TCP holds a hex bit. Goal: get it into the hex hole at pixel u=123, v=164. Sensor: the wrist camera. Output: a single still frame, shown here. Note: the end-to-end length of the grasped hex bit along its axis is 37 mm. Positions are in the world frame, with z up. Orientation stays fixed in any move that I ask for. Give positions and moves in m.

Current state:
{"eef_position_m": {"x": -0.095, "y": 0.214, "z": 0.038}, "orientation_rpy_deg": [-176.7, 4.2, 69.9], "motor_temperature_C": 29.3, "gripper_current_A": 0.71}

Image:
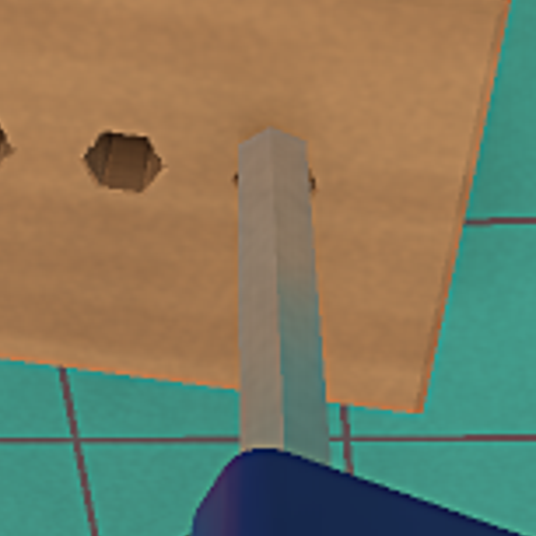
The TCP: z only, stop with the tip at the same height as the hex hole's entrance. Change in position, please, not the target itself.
{"x": 0.000, "y": 0.000, "z": -0.001}

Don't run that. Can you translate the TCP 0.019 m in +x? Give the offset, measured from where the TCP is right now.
{"x": 0.019, "y": 0.000, "z": 0.000}
